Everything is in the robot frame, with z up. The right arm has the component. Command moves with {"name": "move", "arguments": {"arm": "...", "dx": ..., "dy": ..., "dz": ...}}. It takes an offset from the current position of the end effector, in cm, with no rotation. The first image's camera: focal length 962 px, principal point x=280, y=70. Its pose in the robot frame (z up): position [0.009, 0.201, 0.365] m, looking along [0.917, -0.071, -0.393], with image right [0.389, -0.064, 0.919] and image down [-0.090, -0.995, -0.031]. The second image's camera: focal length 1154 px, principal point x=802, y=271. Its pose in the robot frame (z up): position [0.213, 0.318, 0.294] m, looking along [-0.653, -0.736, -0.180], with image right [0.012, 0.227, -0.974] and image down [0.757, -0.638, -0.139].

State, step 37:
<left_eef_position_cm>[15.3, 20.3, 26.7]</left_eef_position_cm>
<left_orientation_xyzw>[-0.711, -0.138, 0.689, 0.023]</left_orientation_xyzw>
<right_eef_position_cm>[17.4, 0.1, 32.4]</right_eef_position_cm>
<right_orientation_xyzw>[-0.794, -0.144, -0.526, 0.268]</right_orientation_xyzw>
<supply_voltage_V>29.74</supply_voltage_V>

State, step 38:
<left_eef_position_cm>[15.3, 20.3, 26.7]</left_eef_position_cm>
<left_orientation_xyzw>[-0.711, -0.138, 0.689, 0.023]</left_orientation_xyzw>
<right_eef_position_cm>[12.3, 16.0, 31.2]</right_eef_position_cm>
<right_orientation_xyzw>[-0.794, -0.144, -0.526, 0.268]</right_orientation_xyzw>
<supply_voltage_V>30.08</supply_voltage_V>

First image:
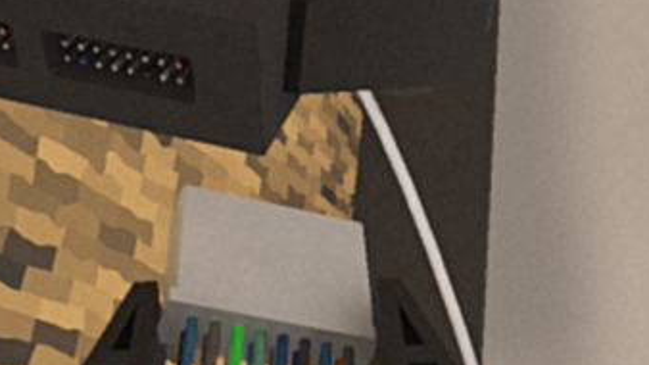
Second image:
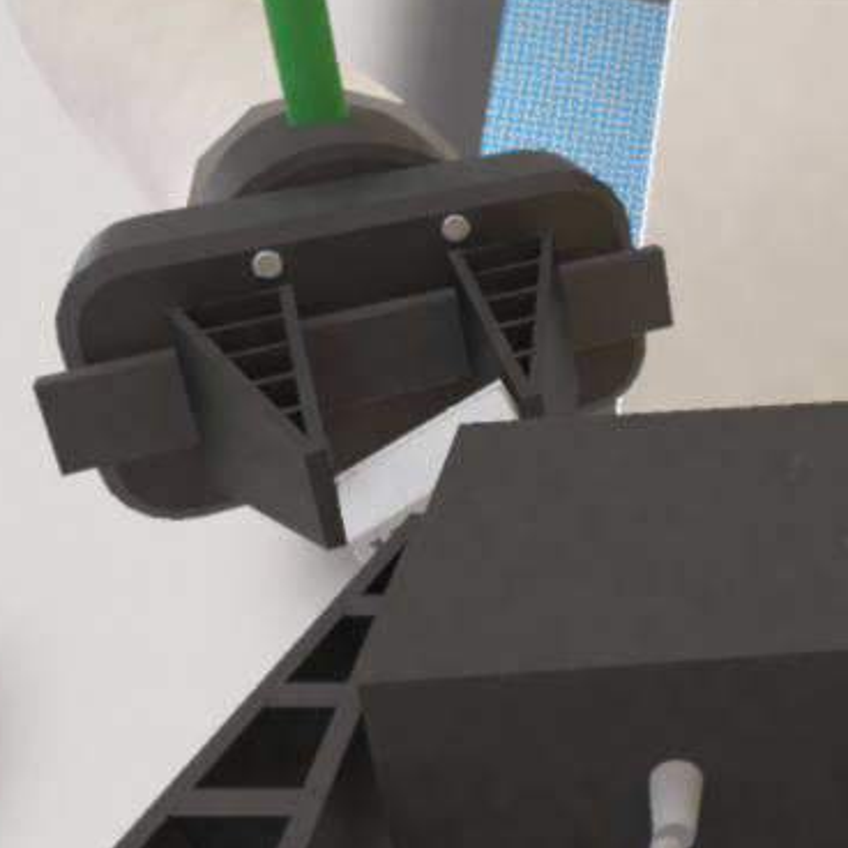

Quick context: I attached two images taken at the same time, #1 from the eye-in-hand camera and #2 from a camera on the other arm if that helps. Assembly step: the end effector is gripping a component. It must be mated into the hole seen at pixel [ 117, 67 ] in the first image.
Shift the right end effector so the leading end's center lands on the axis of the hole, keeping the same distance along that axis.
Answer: {"name": "move", "arguments": {"arm": "right", "dx": -0.6, "dy": 1.5, "dz": -3.0}}

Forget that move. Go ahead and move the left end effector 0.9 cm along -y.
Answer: {"name": "move", "arguments": {"arm": "left", "dx": 0.0, "dy": -0.9, "dz": 0.0}}
